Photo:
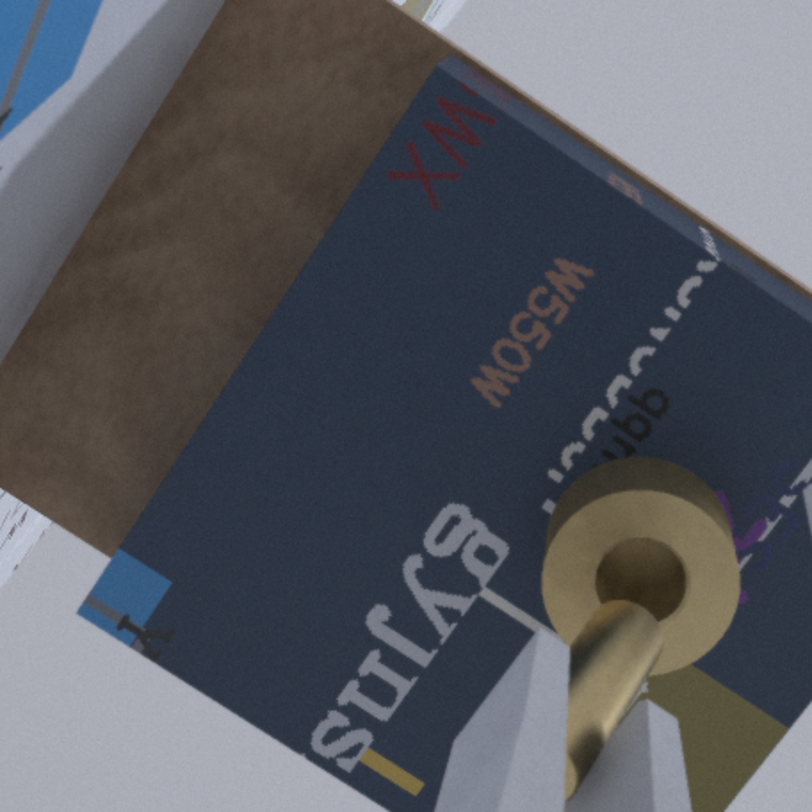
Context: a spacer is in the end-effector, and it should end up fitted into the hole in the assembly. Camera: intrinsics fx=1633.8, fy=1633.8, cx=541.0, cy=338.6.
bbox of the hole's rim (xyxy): [595, 541, 686, 626]
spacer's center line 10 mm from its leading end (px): (592, 685)
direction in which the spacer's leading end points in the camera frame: [0.38, -0.34, 0.86]
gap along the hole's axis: 7.6 mm
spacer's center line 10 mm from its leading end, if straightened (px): (627, 676)
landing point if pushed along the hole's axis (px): (626, 606)
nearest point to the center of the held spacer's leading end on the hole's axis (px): (642, 612)
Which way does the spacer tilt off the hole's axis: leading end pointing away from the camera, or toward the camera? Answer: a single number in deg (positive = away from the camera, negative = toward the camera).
-7
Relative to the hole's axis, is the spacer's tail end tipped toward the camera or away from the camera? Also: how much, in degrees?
away, 7°
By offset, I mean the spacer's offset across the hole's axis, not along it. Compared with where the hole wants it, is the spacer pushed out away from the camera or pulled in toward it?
Pushed out
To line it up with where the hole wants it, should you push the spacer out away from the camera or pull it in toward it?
Pull in
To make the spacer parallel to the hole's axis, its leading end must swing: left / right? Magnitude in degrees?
left, 20°
